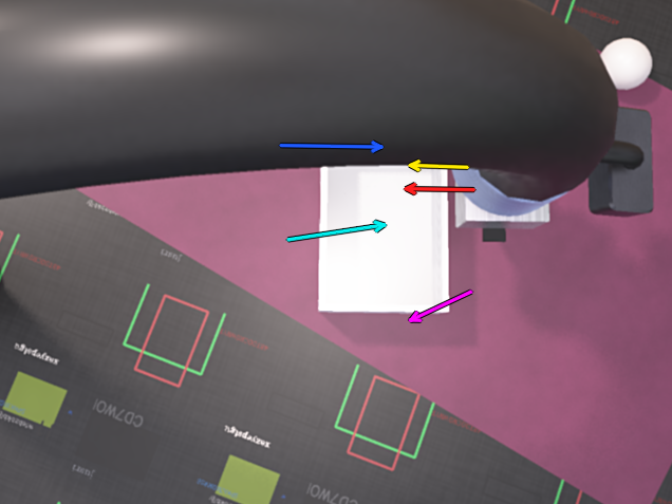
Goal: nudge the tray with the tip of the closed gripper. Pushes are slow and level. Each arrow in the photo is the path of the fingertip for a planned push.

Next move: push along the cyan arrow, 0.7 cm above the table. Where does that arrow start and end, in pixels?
From (288, 239) to (384, 224)

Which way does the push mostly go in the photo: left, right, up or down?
right

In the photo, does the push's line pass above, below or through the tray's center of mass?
Through it

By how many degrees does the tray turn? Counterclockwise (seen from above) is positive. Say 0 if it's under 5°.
0
